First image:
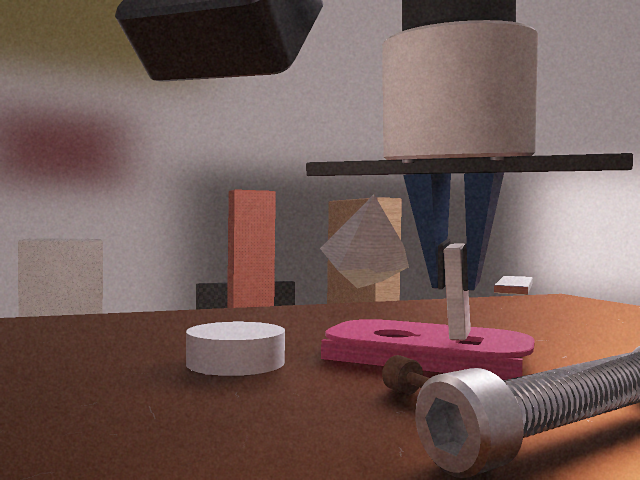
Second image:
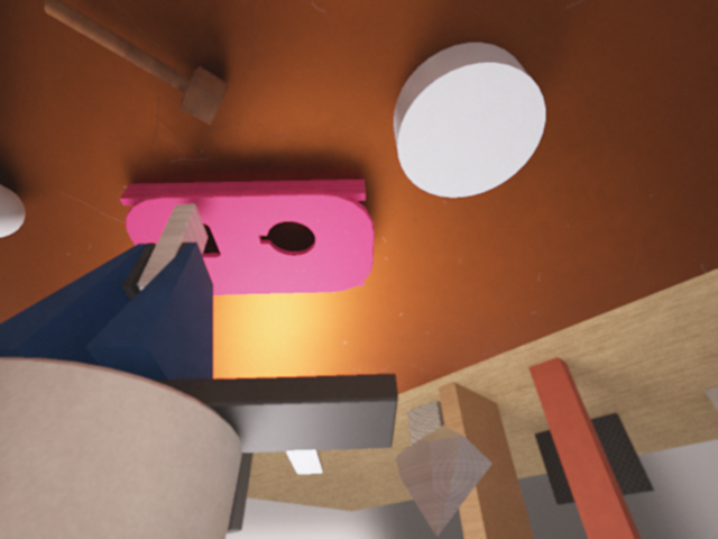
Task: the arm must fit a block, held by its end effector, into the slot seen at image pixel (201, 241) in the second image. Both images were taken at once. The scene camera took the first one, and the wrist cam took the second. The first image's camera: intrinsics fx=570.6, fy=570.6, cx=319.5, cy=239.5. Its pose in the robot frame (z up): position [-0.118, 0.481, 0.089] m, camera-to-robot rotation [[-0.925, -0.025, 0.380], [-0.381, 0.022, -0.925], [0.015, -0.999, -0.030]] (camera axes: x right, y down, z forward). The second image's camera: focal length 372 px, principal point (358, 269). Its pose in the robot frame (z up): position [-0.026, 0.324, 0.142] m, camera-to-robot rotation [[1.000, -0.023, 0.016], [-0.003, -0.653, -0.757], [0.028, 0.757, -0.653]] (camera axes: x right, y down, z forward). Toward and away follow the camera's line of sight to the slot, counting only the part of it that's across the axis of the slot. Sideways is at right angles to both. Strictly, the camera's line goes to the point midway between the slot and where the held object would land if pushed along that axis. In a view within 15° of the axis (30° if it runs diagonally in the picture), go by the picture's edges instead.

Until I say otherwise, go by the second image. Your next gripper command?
Swing the block's back end 7 deg further from the camera, pivoting on its tip. Shift the block 5.4 mm to the right and 13.1 mm further from the camera. Then guide it straight in.
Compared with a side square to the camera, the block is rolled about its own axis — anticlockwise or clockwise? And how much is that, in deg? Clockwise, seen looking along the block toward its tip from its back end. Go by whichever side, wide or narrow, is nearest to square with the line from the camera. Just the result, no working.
33 deg anticlockwise
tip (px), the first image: (460, 335)
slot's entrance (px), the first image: (469, 340)
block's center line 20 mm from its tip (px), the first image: (457, 289)
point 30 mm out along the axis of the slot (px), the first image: (471, 272)
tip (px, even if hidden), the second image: (192, 221)
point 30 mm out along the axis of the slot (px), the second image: (179, 304)
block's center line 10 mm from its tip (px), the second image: (185, 239)
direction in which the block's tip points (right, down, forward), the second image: [-0.09, -0.68, 0.72]
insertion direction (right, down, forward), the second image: [-0.03, -0.76, 0.65]
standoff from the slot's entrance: 4.2 mm
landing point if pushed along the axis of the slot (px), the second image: (195, 213)
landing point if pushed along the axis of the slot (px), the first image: (459, 345)
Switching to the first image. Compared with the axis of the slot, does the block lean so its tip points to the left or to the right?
right
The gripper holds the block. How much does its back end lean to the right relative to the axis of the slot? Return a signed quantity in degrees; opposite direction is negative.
-4
